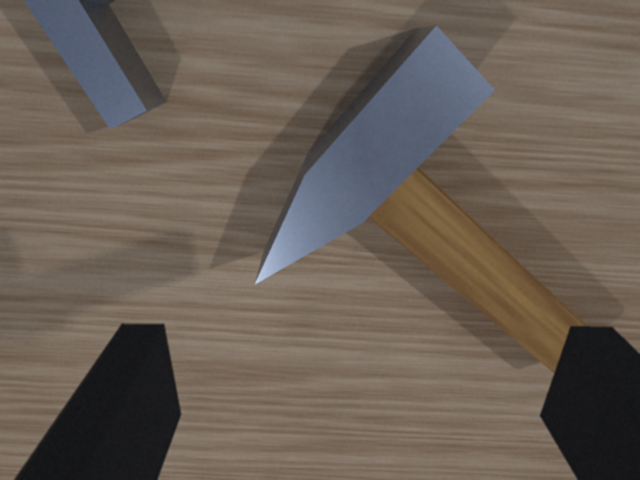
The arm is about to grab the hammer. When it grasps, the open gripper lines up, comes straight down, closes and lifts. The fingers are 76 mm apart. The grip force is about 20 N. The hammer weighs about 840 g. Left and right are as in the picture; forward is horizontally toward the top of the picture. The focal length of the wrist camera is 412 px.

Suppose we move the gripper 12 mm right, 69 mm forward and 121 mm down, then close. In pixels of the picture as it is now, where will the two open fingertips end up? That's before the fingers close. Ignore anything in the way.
(275, 11) and (467, 14)

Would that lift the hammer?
No.

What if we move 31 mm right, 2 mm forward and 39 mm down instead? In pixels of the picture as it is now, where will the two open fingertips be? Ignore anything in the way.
(326, 262) and (590, 264)

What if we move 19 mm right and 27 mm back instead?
(274, 452) and (600, 453)
